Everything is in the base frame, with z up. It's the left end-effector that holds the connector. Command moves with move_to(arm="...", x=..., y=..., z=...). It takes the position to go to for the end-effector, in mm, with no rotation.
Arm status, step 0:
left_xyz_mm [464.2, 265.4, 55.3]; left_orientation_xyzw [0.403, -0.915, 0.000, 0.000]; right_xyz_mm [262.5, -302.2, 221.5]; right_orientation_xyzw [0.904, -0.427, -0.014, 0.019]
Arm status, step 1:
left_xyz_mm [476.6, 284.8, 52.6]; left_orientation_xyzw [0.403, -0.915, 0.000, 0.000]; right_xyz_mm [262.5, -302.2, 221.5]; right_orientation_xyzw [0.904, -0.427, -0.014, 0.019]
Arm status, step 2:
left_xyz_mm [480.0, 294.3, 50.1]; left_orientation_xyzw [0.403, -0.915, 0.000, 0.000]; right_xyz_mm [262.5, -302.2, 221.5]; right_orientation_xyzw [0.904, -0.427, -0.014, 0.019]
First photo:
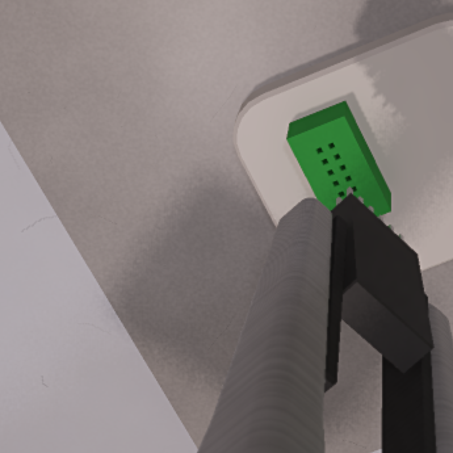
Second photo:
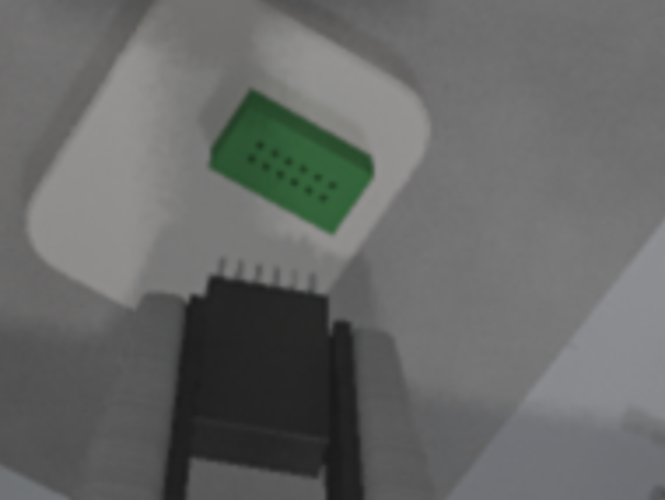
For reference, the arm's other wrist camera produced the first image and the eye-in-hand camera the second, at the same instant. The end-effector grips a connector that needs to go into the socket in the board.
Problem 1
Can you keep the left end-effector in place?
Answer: move_to(arm="left", x=480.0, y=294.3, z=50.1)
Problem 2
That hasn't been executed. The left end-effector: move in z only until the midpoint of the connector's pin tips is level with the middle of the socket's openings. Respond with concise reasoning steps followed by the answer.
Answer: Now at [480.0, 294.3, 50.1]
Move by [0.0, 0.0, -19.4]
x: 480.0 + 0.0 = 480.0
y: 294.3 + 0.0 = 294.3
z: 50.1 - 19.4 = 30.7
So: move_to(arm="left", x=480.0, y=294.3, z=30.7)
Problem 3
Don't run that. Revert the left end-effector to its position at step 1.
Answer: move_to(arm="left", x=476.6, y=284.8, z=52.6)
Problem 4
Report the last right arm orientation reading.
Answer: [0.904, -0.427, -0.014, 0.019]
